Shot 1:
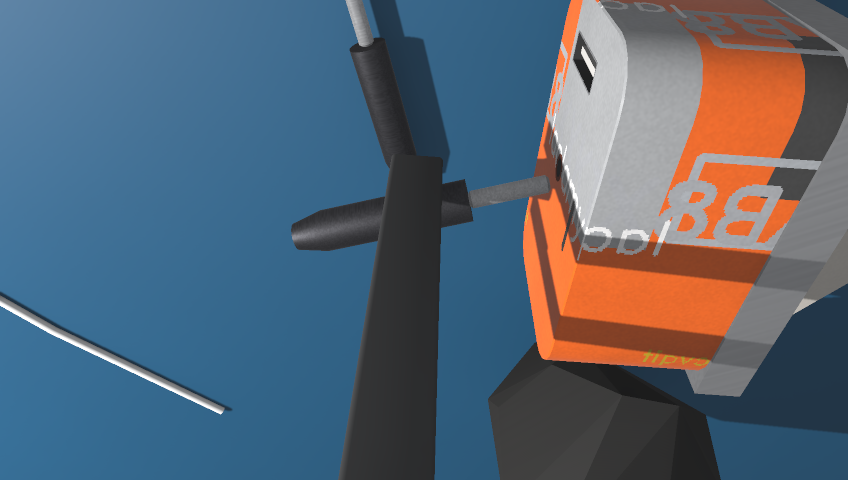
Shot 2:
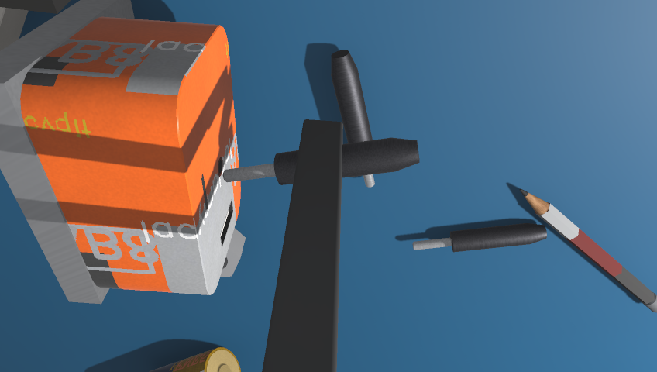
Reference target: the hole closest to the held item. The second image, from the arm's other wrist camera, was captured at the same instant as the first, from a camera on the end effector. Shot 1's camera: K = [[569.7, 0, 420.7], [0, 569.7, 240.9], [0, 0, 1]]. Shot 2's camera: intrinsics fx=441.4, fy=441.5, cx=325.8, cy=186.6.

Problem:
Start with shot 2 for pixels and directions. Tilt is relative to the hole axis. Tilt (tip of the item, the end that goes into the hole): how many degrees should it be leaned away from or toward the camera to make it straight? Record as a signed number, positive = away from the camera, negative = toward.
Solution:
-13°
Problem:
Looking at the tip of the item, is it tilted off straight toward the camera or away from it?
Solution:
Away
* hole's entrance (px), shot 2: [220, 166]
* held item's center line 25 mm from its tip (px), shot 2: [302, 166]
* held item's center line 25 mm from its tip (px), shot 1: [438, 206]
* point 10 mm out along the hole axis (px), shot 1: [515, 164]
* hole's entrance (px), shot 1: [559, 167]
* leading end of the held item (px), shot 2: [224, 176]
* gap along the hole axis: 2.9 mm
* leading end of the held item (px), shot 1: [549, 183]
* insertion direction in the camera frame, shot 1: [1.00, 0.07, 0.00]
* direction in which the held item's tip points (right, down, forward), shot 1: [0.97, -0.20, -0.12]
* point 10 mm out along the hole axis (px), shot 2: [251, 169]
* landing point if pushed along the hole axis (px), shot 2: [215, 175]
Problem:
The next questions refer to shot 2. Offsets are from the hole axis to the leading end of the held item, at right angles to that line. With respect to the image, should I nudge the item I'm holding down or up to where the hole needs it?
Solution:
up
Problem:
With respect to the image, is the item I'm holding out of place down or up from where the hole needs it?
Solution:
down
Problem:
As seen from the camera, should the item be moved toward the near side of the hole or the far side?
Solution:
far
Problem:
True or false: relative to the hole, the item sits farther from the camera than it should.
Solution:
False
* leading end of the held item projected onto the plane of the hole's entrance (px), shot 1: [562, 184]
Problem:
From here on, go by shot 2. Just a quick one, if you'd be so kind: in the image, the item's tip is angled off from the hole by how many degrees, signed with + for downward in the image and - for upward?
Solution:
+11°
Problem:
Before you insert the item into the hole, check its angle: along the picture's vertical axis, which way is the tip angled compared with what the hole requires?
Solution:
Down
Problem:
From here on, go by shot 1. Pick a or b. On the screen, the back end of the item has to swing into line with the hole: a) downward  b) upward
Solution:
b
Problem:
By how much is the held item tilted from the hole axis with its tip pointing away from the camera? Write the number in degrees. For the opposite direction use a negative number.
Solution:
-5
